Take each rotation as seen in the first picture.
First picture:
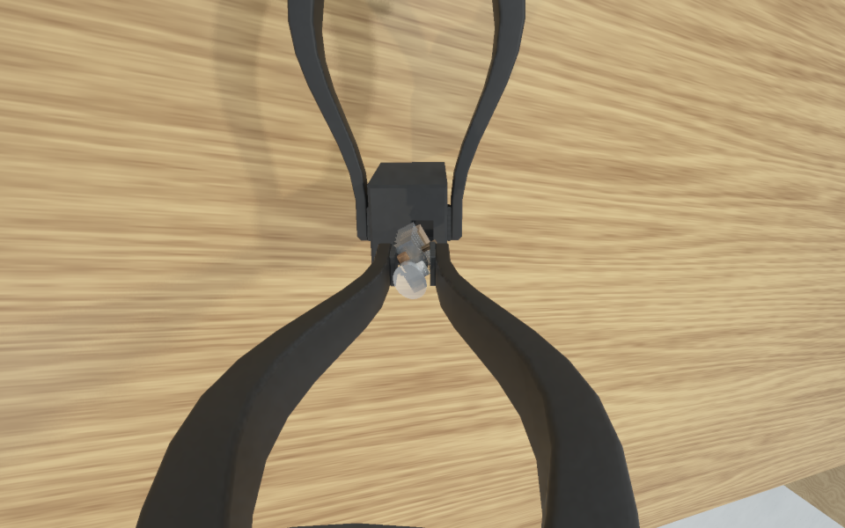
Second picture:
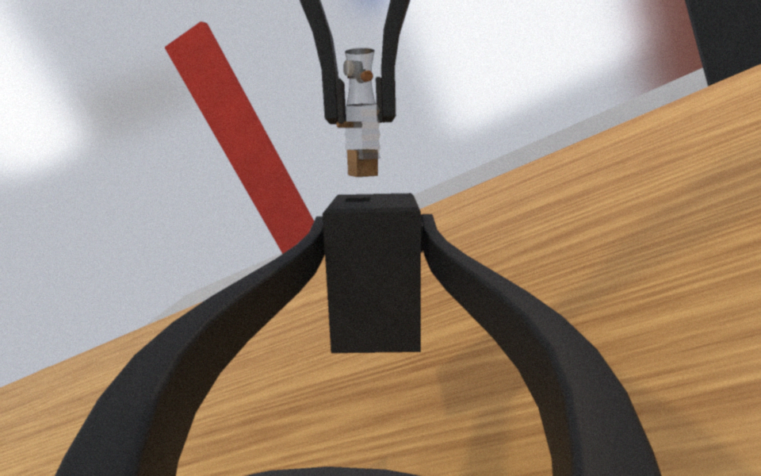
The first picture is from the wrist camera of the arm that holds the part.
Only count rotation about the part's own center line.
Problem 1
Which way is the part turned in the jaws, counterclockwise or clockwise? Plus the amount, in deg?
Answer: 28.6° counterclockwise
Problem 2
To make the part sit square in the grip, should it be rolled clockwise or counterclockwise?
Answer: Clockwise
